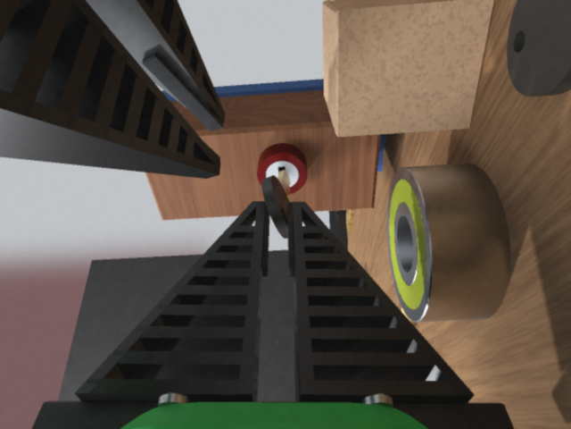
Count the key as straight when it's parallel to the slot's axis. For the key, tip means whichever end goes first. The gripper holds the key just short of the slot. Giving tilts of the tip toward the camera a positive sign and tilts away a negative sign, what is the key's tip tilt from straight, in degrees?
-17°
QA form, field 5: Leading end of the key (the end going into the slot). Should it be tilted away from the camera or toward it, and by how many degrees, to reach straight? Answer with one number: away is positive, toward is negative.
-17°
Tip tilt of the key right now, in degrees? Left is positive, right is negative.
-4°
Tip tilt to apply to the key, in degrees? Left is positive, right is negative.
+4°
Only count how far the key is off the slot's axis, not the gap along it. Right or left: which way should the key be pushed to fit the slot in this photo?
It should be pushed to the left.
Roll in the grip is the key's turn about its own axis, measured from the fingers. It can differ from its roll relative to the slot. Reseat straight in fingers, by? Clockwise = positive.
+25°
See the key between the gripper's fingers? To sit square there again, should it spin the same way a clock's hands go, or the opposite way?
It should spin the same way as a clock's hands, by 25°.
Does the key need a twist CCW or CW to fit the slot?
It needs a 20° twist CW.
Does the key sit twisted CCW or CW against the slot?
It sits twisted 20° CCW.
